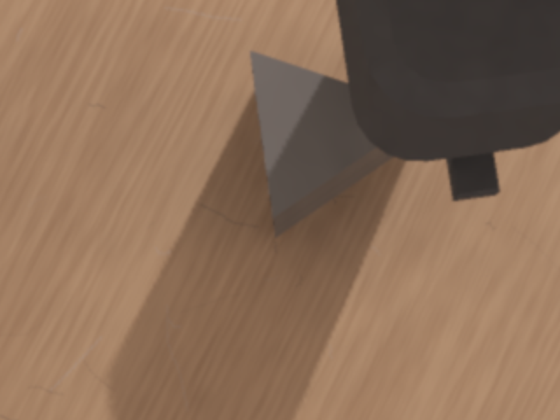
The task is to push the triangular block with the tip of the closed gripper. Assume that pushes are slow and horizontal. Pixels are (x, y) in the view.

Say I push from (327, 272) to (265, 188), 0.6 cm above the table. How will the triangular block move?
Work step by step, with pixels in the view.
In the view, it goes mostly up.
The center of mass is at (316, 141). Projected to the push's height, it's at (315, 152).
The push's line passes left of the center of mass.
Pushing up, left of the center of mass, turns it clockwise.
Answer: It slides, and turns clockwise by about 50° (seen from above).
